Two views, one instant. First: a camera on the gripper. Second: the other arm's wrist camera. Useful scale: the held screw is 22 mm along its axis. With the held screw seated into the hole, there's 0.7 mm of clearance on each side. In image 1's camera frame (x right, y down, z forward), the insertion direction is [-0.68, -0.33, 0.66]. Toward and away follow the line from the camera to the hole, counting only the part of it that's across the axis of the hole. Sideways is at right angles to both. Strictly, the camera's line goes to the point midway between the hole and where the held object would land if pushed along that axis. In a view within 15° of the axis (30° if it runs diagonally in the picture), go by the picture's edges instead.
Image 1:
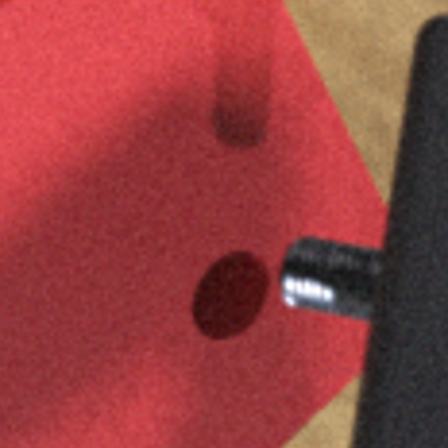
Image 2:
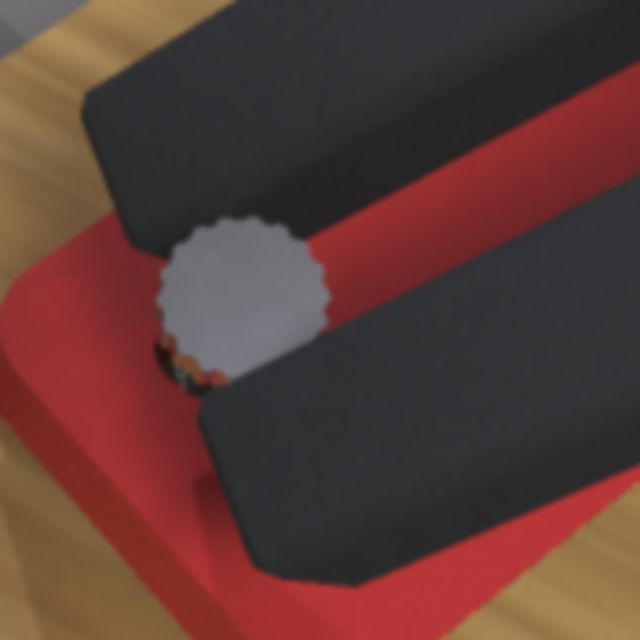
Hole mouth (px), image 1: (231, 295)
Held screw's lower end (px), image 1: (301, 270)
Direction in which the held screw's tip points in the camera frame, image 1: [-0.81, -0.12, 0.58]
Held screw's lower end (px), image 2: (205, 371)
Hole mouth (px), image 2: (192, 353)
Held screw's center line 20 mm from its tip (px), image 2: (239, 304)
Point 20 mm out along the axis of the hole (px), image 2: (274, 223)
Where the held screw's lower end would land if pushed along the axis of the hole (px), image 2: (187, 397)
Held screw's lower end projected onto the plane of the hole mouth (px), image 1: (248, 239)
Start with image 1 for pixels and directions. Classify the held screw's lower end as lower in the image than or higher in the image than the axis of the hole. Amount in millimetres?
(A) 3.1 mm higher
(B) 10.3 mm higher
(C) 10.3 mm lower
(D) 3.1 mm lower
A
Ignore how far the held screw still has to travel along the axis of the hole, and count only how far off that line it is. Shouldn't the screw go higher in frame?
No
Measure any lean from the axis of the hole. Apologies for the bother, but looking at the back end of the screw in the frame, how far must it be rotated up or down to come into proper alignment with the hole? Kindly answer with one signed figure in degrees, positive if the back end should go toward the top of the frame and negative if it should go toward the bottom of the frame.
-15°
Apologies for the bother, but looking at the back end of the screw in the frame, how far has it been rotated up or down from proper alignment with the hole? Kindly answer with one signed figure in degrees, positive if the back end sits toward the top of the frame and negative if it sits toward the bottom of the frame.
+15°
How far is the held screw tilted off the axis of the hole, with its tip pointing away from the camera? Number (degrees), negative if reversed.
-2
